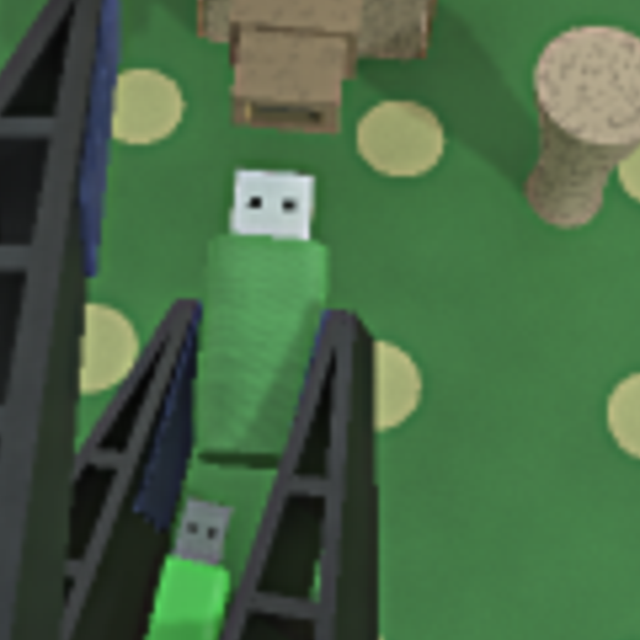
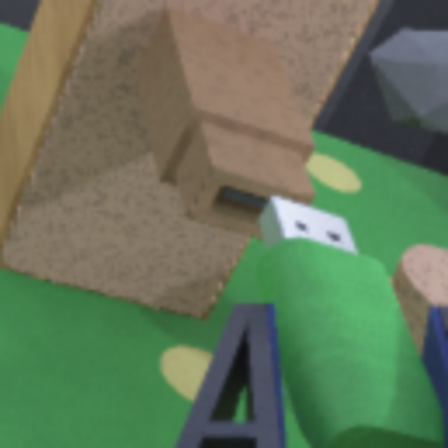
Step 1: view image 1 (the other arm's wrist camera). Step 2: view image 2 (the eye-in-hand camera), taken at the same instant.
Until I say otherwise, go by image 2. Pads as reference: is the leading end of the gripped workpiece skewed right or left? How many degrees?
left, 8.9°

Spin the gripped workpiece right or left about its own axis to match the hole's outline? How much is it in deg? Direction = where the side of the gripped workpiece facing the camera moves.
left, 2.3°

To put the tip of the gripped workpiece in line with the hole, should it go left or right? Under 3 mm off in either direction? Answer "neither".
left

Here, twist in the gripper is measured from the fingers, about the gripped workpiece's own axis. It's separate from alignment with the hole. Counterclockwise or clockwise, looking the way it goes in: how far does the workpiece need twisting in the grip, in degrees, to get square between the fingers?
counterclockwise, 25.4 degrees

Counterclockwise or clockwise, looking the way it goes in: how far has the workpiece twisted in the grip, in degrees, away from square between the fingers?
clockwise, 25.4 degrees

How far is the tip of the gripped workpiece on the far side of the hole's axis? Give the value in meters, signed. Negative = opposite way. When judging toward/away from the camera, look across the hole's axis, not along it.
-0.008

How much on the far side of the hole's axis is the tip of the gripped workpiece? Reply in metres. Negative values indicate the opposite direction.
-0.008

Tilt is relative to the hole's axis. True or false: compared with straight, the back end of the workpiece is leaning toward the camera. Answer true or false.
false

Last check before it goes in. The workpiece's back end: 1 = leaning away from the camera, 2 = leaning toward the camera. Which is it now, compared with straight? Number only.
1
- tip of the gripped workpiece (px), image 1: [274, 177]
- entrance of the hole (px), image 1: [285, 115]
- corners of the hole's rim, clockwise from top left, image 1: [248, 104], [323, 111], [322, 126], [248, 119]
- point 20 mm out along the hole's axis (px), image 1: [272, 222]
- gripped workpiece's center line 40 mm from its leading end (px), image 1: [255, 422]
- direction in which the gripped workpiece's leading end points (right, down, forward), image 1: [0.07, -0.88, 0.48]
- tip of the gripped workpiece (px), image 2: [301, 219]
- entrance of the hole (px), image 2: [251, 208]
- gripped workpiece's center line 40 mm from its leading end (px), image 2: [372, 422]
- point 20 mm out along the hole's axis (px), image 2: [274, 285]
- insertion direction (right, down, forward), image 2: [-0.15, -0.67, 0.73]
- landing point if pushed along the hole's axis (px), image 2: [278, 154]
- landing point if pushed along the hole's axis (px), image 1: [285, 84]

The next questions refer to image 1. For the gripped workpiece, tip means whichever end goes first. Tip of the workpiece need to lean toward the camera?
No

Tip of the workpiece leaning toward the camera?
Yes
